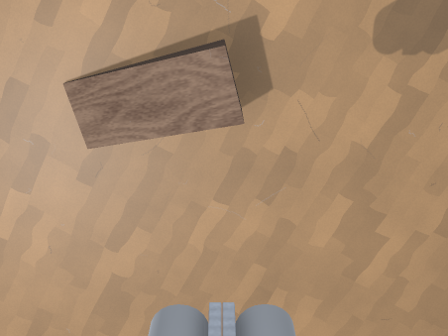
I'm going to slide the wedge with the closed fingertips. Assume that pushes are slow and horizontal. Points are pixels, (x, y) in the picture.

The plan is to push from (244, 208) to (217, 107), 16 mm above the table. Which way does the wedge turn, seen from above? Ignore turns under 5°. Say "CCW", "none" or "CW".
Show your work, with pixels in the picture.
In the picture, it goes mostly up.
The center of mass is at (173, 93).
The push's line passes right of the center of mass.
Pushing up, right of the center of mass, turns it counterclockwise.
Answer: CCW
